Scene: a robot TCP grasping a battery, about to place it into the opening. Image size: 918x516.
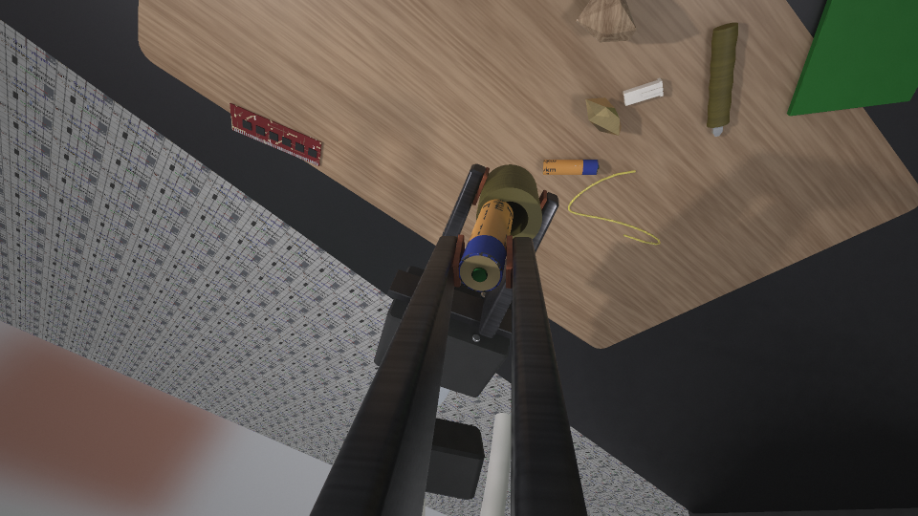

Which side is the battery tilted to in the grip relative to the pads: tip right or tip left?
Right

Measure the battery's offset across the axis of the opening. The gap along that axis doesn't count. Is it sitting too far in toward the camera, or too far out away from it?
Too far in toward the camera

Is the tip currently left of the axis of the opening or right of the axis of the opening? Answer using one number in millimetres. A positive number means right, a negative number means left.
-5

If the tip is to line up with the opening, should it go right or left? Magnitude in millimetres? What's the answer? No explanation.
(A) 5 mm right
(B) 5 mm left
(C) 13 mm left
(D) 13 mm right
A
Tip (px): (496, 214)
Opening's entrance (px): (508, 219)
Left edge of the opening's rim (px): (489, 218)
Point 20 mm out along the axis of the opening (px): (508, 239)
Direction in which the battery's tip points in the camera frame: [0.17, -0.48, 0.86]
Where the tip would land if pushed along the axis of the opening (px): (496, 213)
